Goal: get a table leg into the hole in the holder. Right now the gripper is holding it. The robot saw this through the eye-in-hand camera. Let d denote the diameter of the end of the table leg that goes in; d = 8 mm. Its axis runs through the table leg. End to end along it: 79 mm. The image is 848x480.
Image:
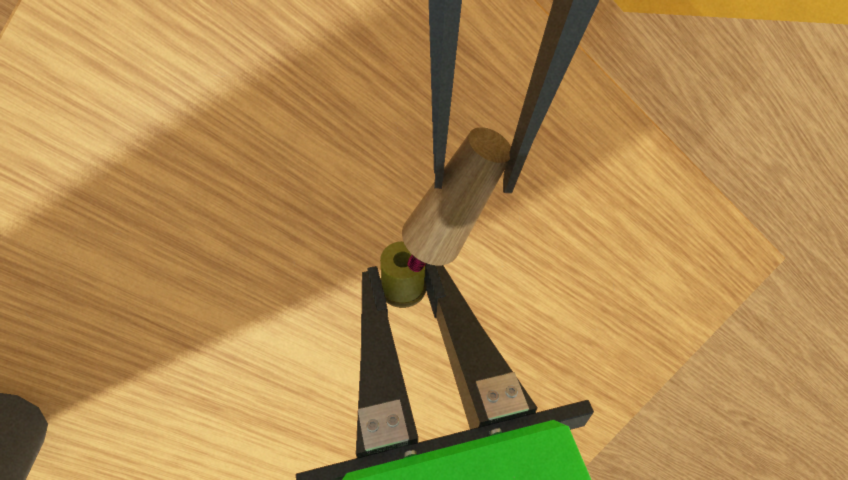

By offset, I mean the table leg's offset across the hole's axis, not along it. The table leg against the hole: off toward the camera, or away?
toward the camera
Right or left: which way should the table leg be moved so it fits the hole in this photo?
left
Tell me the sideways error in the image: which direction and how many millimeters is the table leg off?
Right, 5.8 mm
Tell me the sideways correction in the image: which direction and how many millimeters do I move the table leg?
Left, 5.8 mm
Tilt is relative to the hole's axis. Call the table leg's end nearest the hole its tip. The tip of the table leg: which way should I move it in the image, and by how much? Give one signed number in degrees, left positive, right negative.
-18.4°
